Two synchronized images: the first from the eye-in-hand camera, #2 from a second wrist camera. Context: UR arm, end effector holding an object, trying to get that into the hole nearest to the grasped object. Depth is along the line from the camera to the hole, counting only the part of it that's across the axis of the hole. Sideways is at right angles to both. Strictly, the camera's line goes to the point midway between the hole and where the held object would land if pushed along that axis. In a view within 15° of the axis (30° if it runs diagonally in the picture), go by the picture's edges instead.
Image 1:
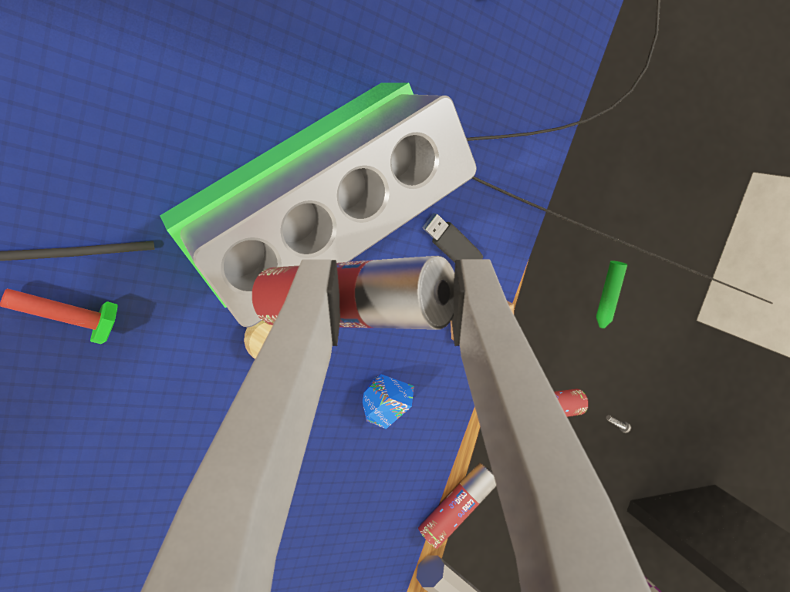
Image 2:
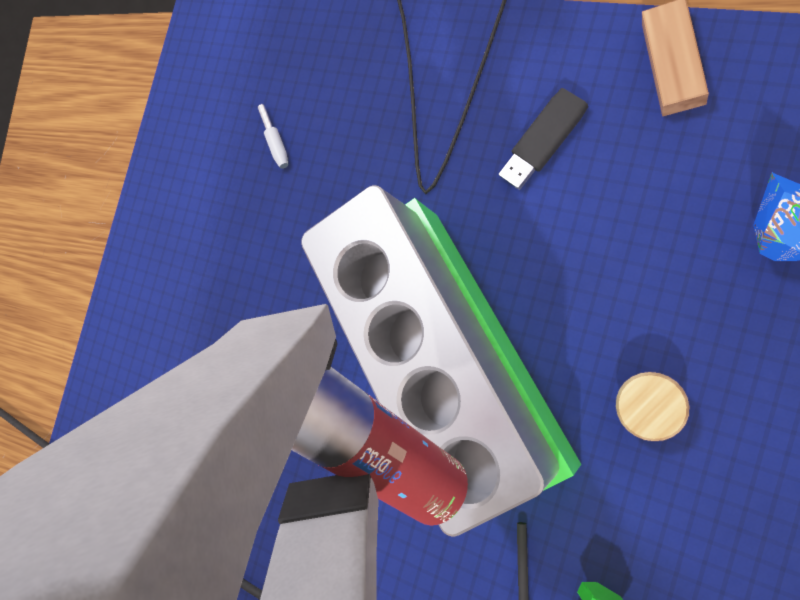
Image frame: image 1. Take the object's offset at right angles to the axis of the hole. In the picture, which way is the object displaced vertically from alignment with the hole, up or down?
Down
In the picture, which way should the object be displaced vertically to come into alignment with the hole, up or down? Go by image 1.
Up
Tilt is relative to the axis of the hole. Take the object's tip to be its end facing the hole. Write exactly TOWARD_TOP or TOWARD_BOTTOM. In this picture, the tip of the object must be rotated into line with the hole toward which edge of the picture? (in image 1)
TOWARD_TOP
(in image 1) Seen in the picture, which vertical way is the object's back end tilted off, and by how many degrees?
Up, 13°
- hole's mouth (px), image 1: [252, 266]
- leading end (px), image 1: [274, 296]
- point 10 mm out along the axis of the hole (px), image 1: [258, 274]
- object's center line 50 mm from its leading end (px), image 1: [384, 293]
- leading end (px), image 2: [437, 489]
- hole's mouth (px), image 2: [465, 472]
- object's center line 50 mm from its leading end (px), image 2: [332, 422]
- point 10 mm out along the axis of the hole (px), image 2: [457, 476]
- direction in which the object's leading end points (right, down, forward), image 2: [0.55, 0.53, 0.64]
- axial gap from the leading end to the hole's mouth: 34.0 mm
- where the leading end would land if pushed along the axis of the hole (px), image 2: [468, 472]
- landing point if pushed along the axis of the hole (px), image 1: [252, 269]
